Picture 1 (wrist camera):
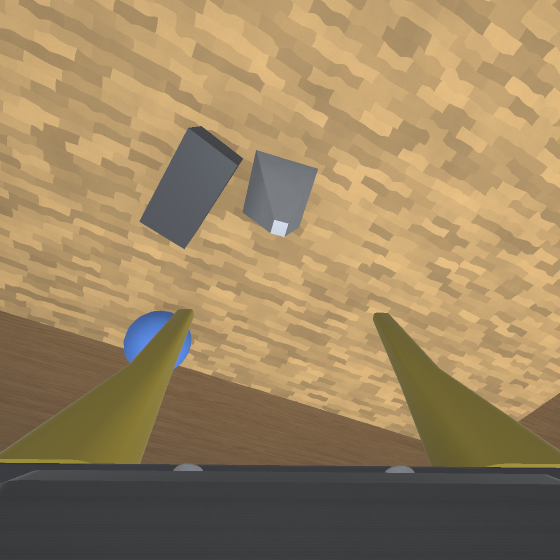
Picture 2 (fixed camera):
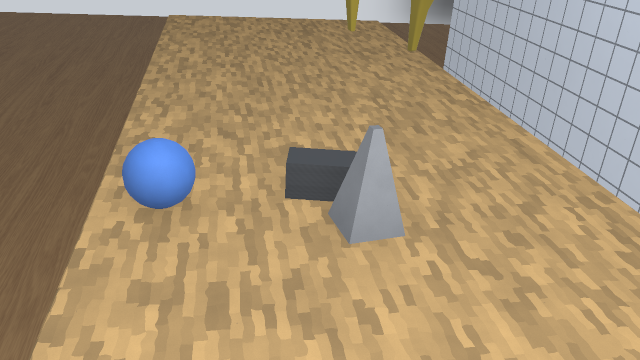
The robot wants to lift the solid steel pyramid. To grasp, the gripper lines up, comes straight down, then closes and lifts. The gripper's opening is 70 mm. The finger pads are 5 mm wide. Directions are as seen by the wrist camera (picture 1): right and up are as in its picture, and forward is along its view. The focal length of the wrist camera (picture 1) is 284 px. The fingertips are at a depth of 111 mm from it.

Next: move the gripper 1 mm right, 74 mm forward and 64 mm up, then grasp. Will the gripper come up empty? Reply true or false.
true

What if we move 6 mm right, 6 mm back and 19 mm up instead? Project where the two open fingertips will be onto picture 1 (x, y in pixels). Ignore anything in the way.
(205, 262) and (395, 266)

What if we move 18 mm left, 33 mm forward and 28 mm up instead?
(178, 250) and (317, 253)

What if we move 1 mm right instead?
(195, 313) and (375, 316)

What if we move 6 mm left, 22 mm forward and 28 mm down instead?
(195, 368) and (344, 371)
